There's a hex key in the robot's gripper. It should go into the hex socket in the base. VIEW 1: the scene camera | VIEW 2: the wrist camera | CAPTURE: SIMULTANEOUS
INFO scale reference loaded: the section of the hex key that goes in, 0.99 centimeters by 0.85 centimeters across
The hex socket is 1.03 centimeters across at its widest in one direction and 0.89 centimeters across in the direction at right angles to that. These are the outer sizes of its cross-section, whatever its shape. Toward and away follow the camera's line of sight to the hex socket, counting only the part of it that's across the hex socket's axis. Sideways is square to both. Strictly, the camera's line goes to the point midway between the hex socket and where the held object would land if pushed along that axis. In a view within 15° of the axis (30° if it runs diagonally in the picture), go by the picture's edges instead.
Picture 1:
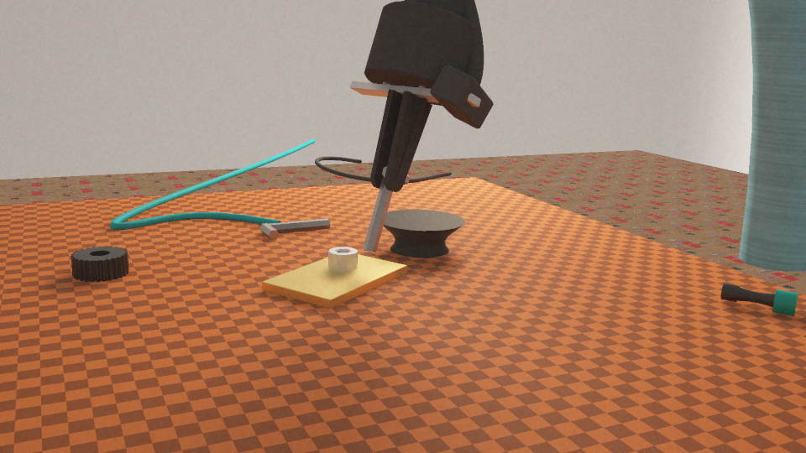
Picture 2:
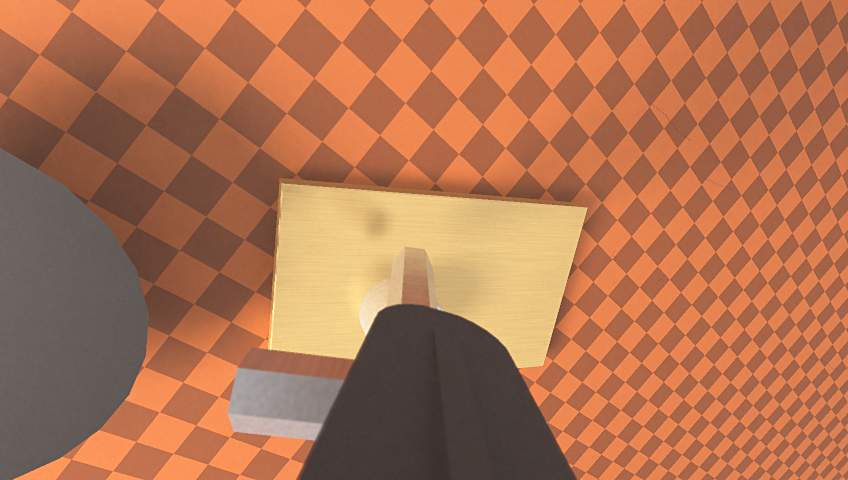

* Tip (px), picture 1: (369, 251)
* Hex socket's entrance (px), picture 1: (343, 250)
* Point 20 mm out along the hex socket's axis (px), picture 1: (343, 224)
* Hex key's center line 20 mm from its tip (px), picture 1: (376, 225)
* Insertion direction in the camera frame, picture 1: [-0.03, 0.97, 0.25]
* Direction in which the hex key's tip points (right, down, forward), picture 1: [-0.27, 0.96, -0.02]
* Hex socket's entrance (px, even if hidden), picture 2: (409, 332)
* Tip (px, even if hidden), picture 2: (412, 263)
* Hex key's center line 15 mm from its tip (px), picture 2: (412, 284)
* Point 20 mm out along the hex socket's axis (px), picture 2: (437, 376)
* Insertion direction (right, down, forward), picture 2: [-0.35, -0.34, 0.87]
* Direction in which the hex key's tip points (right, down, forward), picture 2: [-0.02, -0.25, 0.97]
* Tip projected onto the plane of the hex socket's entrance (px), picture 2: (409, 259)
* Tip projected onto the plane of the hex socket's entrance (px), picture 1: (369, 254)

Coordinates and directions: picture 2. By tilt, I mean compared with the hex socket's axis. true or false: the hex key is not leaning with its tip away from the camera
false

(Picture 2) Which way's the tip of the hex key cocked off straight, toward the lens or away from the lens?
Away

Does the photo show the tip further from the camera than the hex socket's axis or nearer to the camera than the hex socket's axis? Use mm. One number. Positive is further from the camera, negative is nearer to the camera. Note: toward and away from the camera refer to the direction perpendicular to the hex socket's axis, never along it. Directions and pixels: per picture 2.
-18

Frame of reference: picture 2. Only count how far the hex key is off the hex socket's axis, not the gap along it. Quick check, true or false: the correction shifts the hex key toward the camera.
False

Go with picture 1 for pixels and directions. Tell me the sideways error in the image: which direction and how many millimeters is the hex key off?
Right, 19 mm

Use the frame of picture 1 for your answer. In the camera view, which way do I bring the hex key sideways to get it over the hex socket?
To the left
